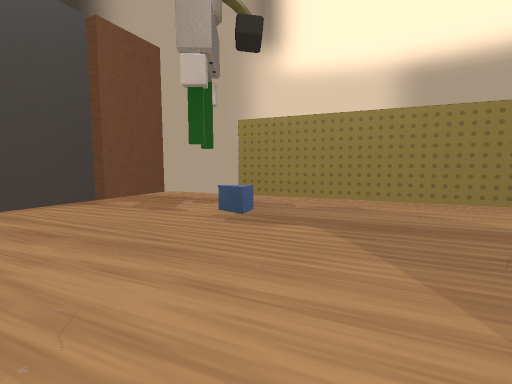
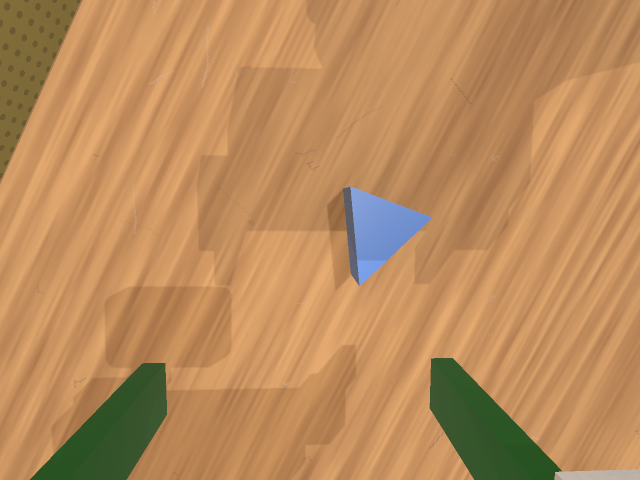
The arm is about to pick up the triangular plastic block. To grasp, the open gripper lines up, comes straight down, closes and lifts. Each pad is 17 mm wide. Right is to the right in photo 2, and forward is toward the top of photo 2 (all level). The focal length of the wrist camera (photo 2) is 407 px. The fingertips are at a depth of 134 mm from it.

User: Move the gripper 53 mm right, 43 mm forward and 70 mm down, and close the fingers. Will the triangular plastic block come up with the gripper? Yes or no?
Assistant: Yes

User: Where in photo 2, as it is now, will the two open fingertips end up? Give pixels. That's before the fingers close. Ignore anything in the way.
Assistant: (319, 236) and (491, 235)

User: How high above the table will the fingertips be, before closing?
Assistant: 10 mm

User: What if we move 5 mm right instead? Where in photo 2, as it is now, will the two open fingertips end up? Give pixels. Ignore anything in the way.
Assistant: (183, 387) and (445, 382)

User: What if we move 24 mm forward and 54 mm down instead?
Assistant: (204, 281) and (393, 280)

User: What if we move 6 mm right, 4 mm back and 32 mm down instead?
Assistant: (208, 361) and (419, 357)

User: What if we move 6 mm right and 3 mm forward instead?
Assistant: (186, 377) and (448, 372)
